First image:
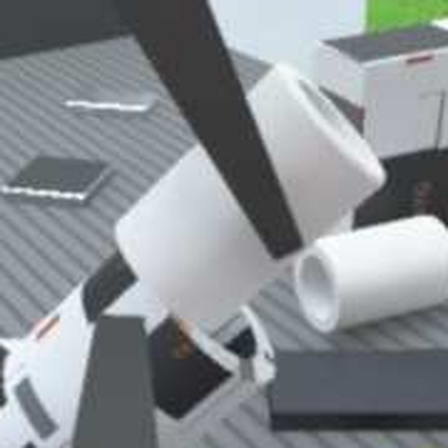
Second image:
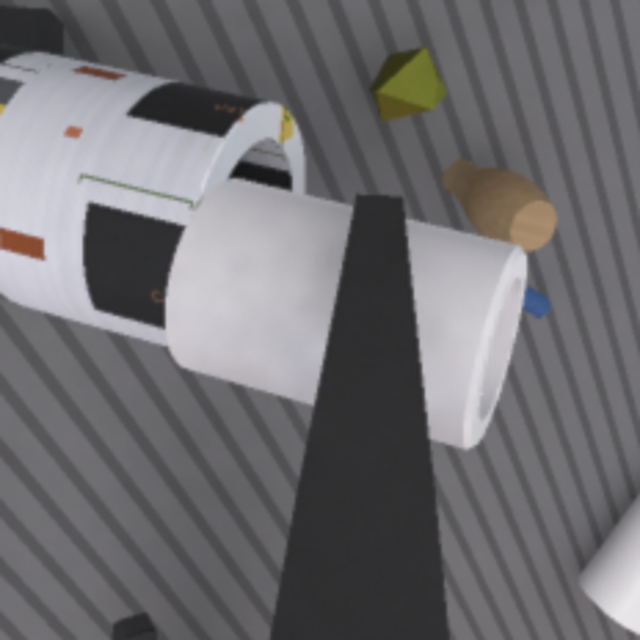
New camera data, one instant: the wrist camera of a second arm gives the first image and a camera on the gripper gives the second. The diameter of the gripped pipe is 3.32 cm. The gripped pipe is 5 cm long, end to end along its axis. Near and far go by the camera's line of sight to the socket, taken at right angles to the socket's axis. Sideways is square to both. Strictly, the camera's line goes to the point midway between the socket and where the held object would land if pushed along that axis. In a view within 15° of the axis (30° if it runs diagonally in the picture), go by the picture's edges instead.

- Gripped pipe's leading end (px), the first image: [169, 274]
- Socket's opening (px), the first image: [207, 301]
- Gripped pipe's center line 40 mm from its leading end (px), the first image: [299, 153]
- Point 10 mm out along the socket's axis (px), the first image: [238, 274]
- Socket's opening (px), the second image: [252, 233]
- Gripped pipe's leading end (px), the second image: [216, 274]
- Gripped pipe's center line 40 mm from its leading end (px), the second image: [441, 333]
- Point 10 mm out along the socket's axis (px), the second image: [303, 246]
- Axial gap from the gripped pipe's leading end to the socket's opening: 0.1 mm
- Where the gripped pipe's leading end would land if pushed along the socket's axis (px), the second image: [216, 274]
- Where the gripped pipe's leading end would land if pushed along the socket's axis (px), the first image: [168, 274]

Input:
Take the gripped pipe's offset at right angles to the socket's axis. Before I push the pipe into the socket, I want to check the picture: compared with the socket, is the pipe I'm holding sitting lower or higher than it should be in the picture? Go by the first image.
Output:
higher

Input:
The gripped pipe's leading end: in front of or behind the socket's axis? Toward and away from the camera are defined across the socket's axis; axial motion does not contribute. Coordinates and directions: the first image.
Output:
In front

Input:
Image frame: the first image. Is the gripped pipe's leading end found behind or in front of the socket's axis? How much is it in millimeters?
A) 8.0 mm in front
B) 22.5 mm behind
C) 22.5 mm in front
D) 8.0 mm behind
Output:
A
